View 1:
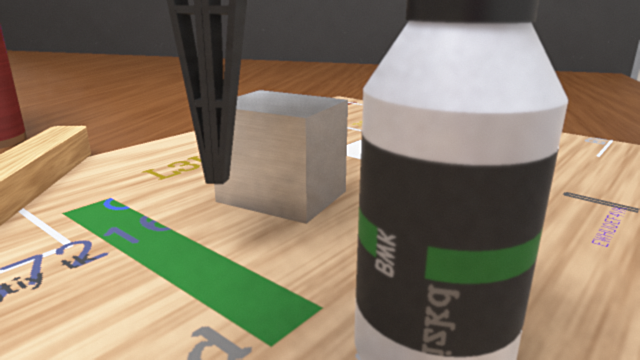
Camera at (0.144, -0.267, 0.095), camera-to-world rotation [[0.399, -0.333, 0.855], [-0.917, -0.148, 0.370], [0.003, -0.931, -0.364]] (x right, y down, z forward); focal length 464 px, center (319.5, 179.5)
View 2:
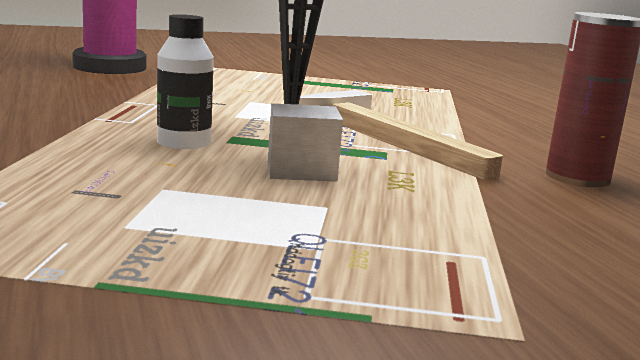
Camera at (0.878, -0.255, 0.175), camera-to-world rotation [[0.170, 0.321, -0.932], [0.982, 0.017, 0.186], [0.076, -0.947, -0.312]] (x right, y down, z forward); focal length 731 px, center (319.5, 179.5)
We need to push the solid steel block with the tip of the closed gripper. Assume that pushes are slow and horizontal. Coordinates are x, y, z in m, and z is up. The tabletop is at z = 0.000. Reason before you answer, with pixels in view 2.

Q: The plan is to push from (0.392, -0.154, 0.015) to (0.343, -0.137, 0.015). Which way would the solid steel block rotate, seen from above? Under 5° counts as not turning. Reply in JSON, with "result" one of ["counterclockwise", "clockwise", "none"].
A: Center of mass: (303, 141)
Path: (326, 175) to (336, 156)
Looking along the push, its line passes 0.026 m right of the center of mass.
Pushing on the right turns it counterclockwise.
Answer: {"result": "counterclockwise"}
